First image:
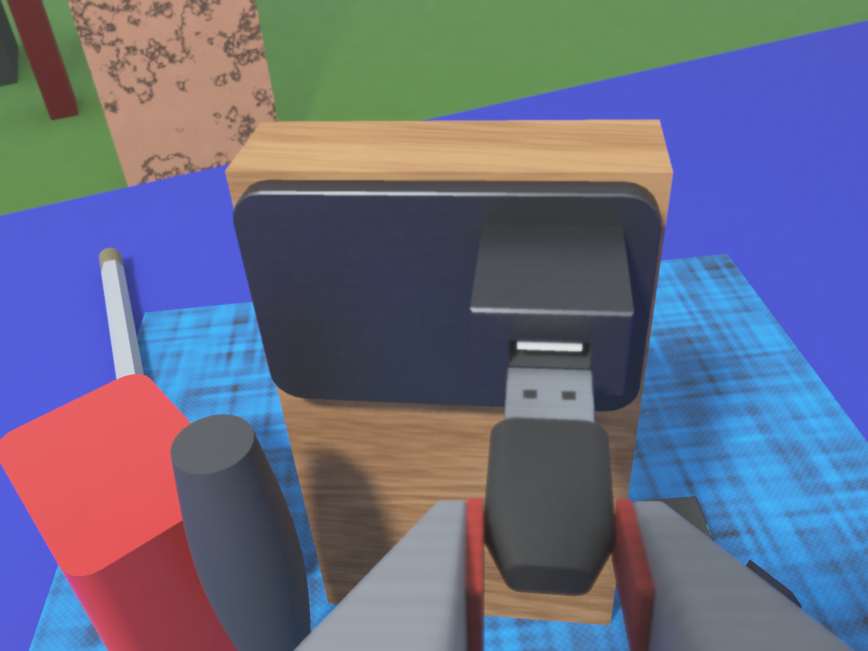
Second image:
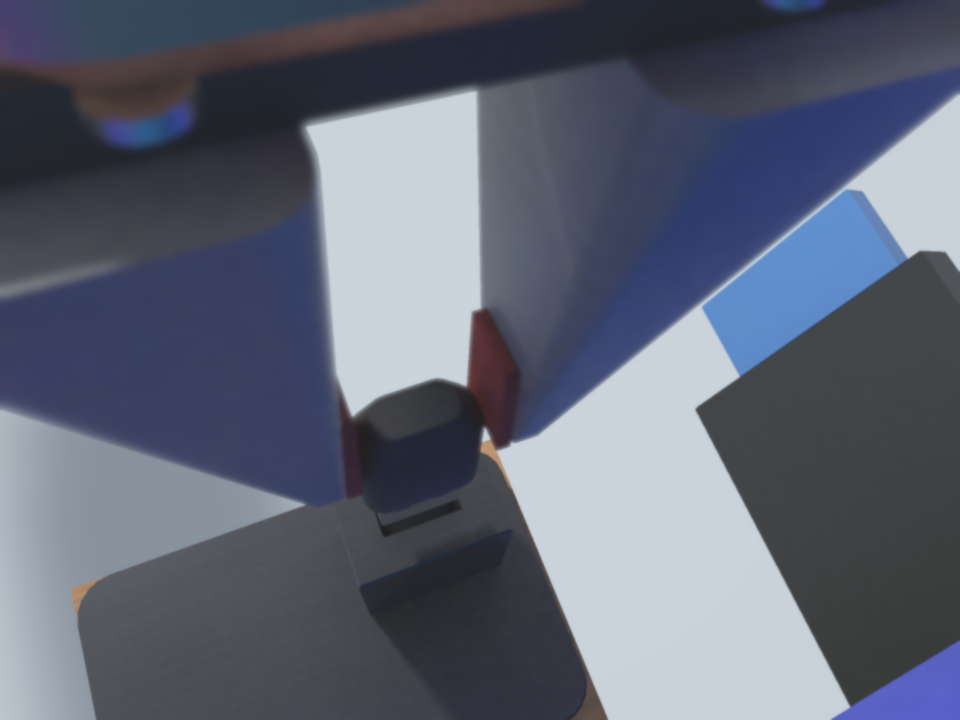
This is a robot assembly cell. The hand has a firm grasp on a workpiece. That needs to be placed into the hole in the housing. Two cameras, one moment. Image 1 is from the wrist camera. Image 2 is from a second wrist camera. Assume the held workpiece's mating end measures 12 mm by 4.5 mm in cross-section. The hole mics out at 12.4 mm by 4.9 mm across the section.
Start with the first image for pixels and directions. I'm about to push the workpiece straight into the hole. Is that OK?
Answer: Yes. It's lined up and straight, so guide it straight in.
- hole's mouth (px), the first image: [549, 354]
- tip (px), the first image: [548, 379]
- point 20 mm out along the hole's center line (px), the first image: [548, 451]
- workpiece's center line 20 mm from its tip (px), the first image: [548, 485]
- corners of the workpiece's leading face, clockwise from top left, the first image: [507, 366], [591, 369], [590, 392], [507, 389]
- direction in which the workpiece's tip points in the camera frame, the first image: [0.12, -0.61, 0.79]
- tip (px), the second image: [417, 497]
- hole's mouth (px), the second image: [418, 507]
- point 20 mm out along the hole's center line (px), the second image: [416, 465]
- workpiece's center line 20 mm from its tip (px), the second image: [416, 451]
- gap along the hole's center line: 5.8 mm
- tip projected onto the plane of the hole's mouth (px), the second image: [418, 507]
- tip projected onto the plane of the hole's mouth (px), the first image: [549, 354]
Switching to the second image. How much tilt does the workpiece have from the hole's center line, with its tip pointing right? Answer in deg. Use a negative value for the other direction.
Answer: 0
